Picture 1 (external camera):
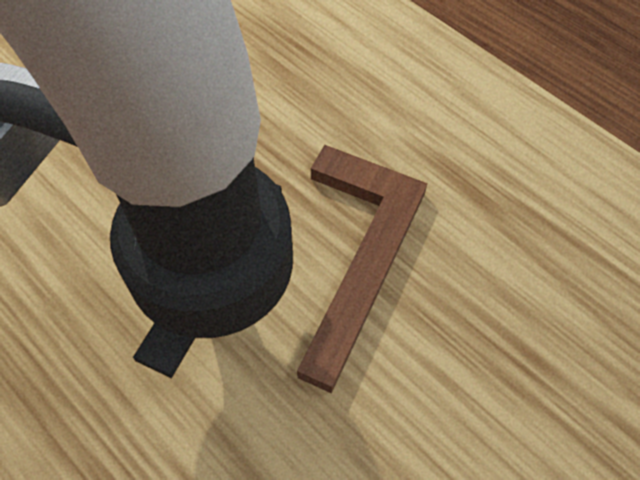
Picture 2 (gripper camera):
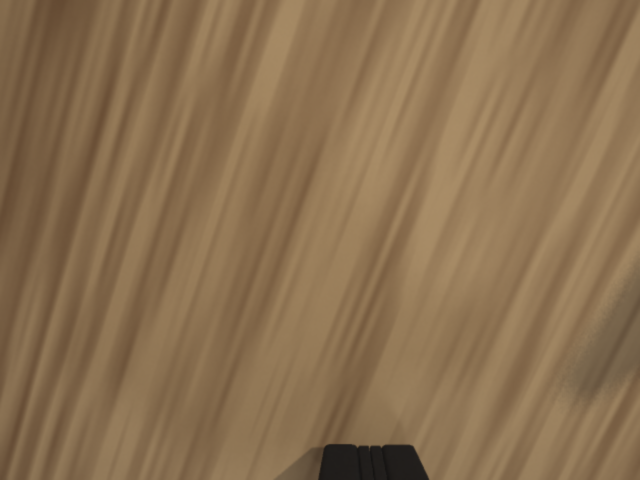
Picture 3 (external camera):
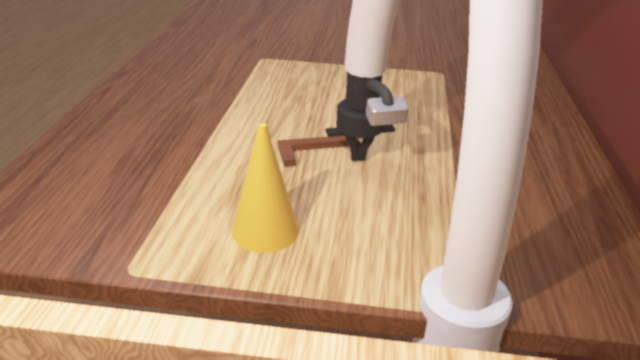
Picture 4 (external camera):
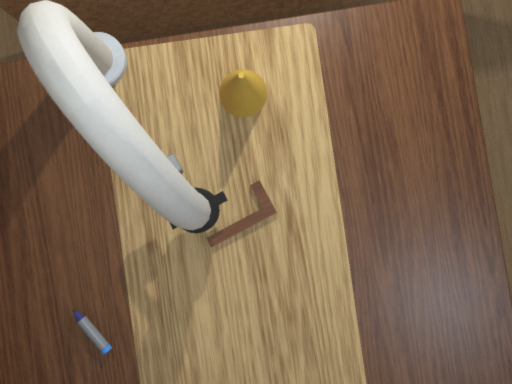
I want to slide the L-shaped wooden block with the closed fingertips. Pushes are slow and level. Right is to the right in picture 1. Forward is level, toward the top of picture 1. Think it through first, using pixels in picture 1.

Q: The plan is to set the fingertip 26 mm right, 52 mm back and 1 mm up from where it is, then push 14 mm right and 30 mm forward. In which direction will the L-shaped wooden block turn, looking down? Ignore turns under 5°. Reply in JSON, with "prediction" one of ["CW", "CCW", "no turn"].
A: Center of mass: (362, 247)
Path: (276, 420) to (308, 357)
The line of the push goes through the center of mass.
That leaves almost no lever to turn it.
Answer: {"prediction": "no turn"}
